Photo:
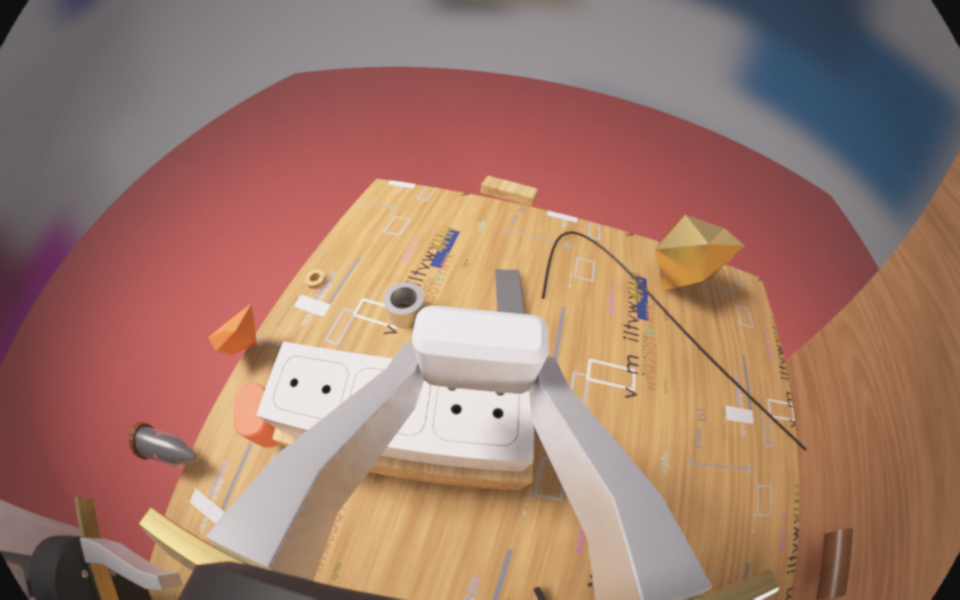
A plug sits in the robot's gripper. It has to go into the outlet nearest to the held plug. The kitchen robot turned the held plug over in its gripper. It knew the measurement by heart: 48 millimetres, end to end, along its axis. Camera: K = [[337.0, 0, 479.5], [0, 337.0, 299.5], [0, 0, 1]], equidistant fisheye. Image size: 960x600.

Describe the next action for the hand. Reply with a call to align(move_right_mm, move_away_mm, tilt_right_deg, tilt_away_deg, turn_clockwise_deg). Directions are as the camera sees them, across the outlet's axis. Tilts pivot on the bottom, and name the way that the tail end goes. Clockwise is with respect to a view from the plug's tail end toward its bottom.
align(1.5, -1.3, 0, 3, 0)
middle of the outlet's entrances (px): [477, 411]
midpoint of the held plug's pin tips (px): [476, 389]
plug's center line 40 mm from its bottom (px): [480, 342]
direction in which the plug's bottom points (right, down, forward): [-0.04, 0.57, 0.82]
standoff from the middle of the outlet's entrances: 23.3 mm
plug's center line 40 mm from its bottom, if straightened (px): [481, 337]
